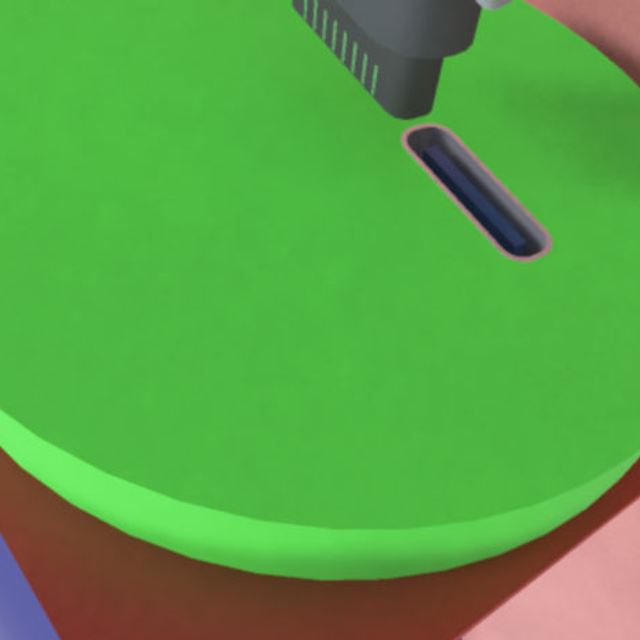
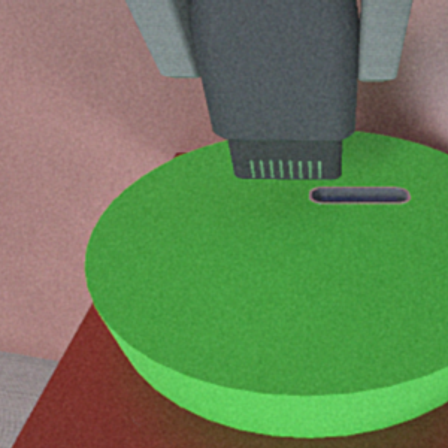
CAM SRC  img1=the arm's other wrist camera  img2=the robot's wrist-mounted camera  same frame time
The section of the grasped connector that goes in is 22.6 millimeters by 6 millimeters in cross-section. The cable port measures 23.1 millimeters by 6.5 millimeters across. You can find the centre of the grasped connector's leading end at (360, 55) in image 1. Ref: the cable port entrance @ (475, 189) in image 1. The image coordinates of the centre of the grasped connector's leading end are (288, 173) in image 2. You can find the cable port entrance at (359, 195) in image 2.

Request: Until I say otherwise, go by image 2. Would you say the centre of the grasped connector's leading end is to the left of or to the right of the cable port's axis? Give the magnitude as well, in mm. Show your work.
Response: Leading end at (288, 173), cable port at (359, 195)
Gap along the axis ≈ 8.7 mm
Pushed straight in, it lands at (291, 210)
Its miss has a component of 68.1 px to the left
Scale that way ≈ 4.26 px/mm
Offset = 68.1 / 4.26 = 16.0 mm
Final answer: 16.0 mm left
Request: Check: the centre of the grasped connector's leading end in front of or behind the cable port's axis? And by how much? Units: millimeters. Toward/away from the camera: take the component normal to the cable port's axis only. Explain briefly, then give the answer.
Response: Image 2: leading end at (288, 173), cable port at (359, 195)
Image 1: leading end at (360, 55), cable port at (475, 189)
Let g be the gap along the axis, d the offset away from image 2's camera, and s the offset to the right in image 2
s ≈ -16.0 mm
In image 2 it looks 3.7 mm out along the axis: 0.88 g + 0.48 d + 0.04 s = 3.7
In image 1 it looks -16.7 mm across the axis (right is positive): 0.62 d + 0.78 s = -16.7
Solving: g = 8.6 mm, d = -6.8 mm
Final answer: 6.8 mm in front
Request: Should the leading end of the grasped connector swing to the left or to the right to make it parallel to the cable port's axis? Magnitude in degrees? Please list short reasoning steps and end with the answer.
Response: Leading end at (288, 173)
20 mm back along its center line: (278, 58)
If it were straight, that would be at (278, 58)
The difference has a component of 0.0 px to the right
At about 5.84 px/mm, that's 0.0 / 5.84 = 0.0 mm
Its back end leans asin(0.0 / 20) = 0° that way
Final answer: 0 degrees
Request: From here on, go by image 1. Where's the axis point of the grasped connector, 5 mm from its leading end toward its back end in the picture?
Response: (366, 13)
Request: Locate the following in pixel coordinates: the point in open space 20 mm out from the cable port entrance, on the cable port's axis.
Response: (523, 35)
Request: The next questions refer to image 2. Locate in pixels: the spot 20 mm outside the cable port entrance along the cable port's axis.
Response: (365, 101)
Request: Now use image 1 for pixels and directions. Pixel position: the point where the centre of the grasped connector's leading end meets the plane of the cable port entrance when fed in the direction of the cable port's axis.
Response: (353, 120)
